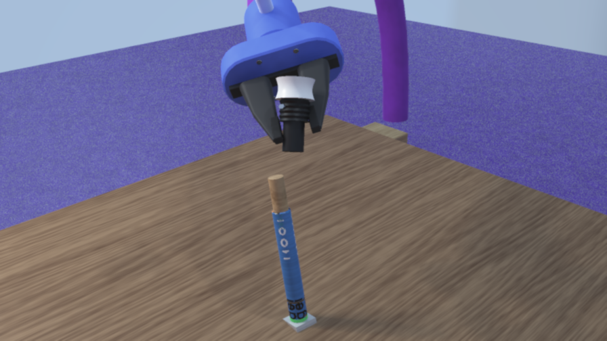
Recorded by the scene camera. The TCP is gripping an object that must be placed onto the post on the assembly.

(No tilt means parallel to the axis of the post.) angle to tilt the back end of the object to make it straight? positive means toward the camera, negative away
+16°
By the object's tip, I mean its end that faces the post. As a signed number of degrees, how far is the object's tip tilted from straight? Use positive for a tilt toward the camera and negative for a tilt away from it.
+16°
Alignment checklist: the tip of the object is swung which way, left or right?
left
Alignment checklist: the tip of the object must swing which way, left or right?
right
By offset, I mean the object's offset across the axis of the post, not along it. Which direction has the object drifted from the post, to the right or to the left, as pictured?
It has drifted to the right.
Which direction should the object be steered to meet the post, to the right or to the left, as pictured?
It should be steered to the left.
